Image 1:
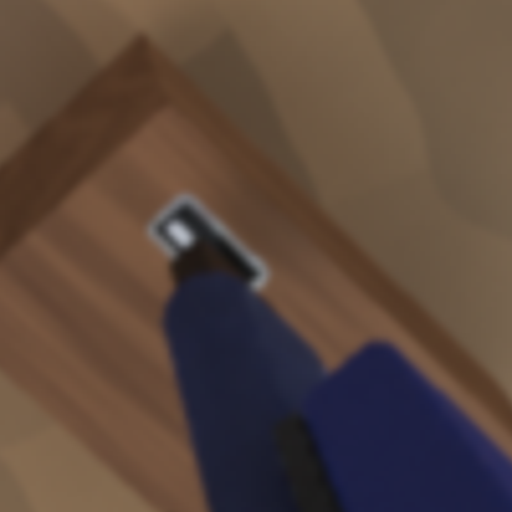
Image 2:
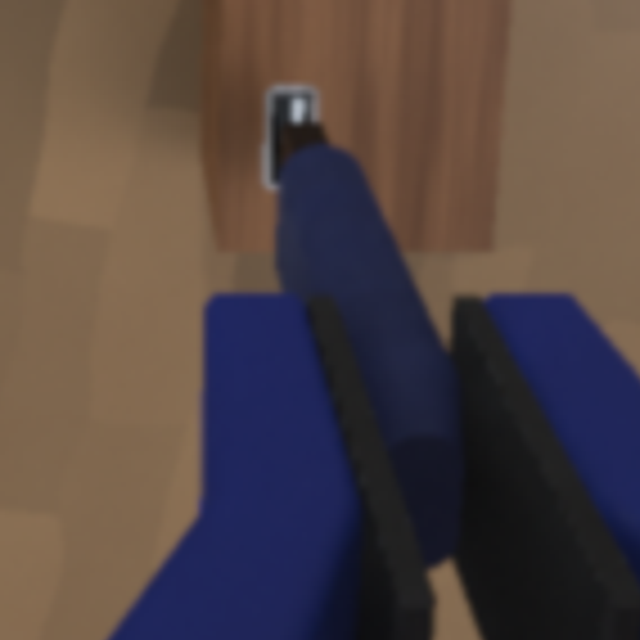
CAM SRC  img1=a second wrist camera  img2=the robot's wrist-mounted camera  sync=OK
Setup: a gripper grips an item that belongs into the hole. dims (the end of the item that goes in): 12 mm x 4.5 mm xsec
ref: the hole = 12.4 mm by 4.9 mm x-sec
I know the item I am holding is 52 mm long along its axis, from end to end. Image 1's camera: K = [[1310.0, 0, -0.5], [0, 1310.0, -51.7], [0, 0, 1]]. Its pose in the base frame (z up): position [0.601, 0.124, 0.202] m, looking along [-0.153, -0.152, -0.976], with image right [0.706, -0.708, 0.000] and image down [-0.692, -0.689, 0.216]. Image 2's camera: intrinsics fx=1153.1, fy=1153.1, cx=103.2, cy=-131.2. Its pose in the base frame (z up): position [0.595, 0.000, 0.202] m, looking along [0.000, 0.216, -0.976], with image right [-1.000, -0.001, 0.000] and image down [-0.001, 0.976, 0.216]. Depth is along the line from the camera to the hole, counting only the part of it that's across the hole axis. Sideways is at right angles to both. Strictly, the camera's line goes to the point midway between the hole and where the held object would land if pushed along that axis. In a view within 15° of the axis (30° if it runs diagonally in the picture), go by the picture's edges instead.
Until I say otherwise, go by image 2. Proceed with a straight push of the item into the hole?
Yes. It's lined up and straight, so guide it straight in.
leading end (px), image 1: [222, 286]
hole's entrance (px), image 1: [208, 252]
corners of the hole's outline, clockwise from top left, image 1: [152, 229], [185, 199], [263, 274], [230, 303]
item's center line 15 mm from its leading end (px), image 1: [249, 362]
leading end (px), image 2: [300, 167]
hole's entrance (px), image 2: [290, 138]
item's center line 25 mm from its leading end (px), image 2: [343, 289]
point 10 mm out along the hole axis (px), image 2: [304, 177]
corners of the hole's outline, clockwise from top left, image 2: [272, 91], [312, 91], [308, 184], [269, 184]
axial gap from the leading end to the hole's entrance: 7.9 mm
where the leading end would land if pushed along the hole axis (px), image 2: [289, 137]
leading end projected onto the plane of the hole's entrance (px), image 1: [210, 252]
